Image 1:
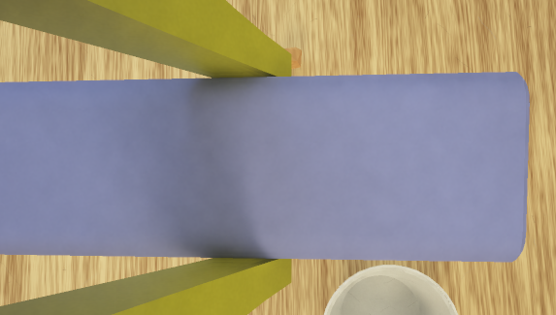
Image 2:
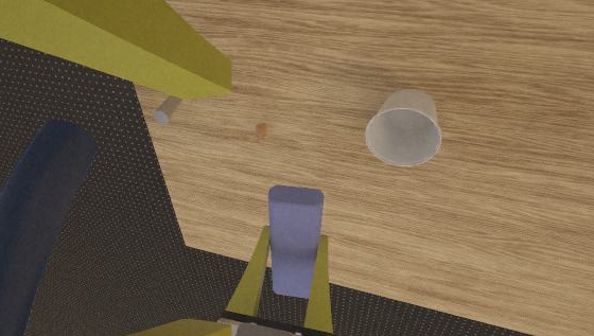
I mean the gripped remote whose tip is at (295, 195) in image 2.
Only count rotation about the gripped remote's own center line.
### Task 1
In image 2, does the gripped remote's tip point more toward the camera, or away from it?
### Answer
Toward
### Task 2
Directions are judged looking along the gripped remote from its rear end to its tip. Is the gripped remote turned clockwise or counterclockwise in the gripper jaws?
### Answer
Clockwise
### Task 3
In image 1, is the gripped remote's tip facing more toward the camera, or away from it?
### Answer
Away
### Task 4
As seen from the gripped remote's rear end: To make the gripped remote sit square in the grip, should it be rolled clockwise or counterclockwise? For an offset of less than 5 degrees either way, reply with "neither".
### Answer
neither
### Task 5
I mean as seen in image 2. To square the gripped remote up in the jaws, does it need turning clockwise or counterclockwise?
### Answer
Clockwise
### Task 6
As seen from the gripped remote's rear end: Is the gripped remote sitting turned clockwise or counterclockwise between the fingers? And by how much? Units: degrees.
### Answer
Clockwise, 4 degrees
